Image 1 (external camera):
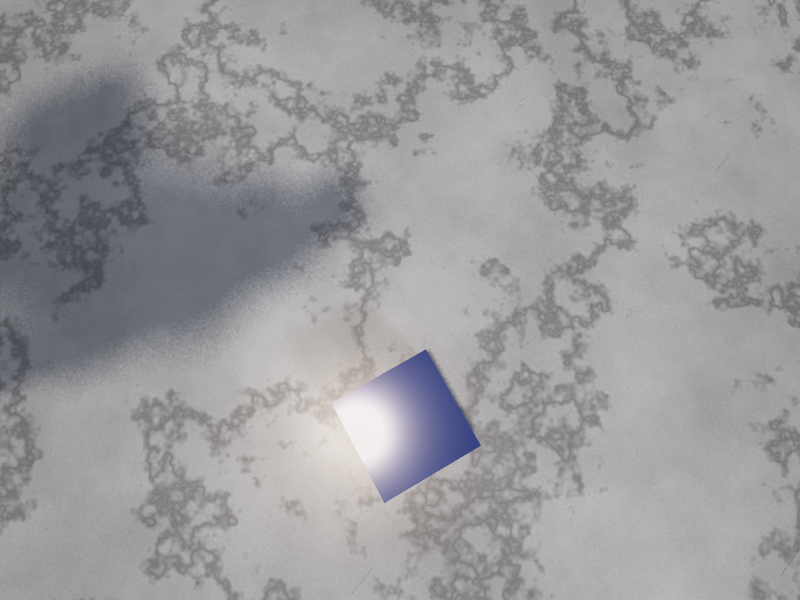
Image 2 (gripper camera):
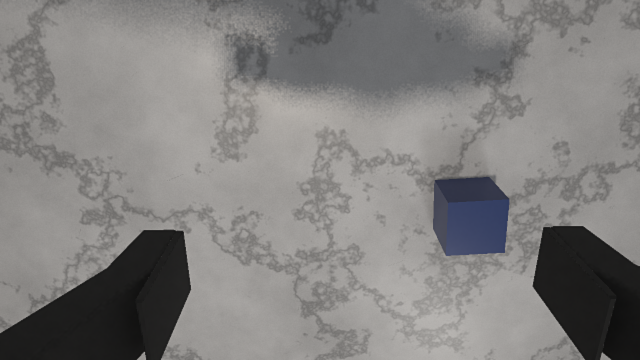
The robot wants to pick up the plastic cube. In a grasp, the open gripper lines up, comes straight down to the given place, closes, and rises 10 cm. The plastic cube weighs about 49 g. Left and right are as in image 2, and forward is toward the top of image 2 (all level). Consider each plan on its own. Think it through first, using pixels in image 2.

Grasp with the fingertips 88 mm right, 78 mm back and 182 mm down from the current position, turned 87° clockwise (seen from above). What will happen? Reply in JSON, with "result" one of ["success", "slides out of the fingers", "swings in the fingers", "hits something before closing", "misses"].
Open fingertips: [472, 154] and [464, 273]
Their height above the table: 20 mm
Way in: clear.
The fingers overlap it by 18 mm from their tips.
Width at the pads: 37 mm
Once gripped, the pads press on it head-on.
Weight: about 49 g
Center of mass: [468, 215], 1 mm horizontally from the middle of where it's gripped
The pads can hold that.
Answer: {"result": "success"}

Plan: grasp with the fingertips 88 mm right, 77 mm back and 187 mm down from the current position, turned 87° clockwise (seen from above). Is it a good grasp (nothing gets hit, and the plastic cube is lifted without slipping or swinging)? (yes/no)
Open fingertips: [469, 150] and [462, 268]
Their height above the table: 15 mm
Way in: clear.
The fingers overlap it by 23 mm from their tips.
Width at the pads: 37 mm
Once gripped, the pads press on it head-on.
Weight: about 49 g
Center of mass: [468, 215], 1 mm horizontally from the middle of where it's gripped
The pads can hold that.
Answer: yes

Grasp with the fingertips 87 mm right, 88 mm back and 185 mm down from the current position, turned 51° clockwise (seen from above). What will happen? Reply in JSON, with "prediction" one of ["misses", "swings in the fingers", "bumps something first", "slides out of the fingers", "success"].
Open fingertips: [425, 181] and [496, 271]
Their height above the table: 16 mm
Way in: clear.
The fingers overlap it by 22 mm from their tips.
Width at the pads: 48 mm
Once gripped, the pads press on it about 15° from head-on.
Weight: about 49 g
Center of mass: [468, 215], 9 mm horizontally from the middle of where it's gripped
The pads can hold that.
Answer: {"prediction": "success"}

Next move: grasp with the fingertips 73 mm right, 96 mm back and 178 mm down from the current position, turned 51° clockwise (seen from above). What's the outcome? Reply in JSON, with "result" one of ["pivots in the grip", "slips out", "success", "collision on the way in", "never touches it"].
Open fingertips: [406, 198] and [479, 287]
Their height above the table: 24 mm
Way in: clear.
The fingers overlap it by 14 mm from their tips.
They meet a corner or a slope.
That's too steep for friction to hold.
Answer: {"result": "slips out"}
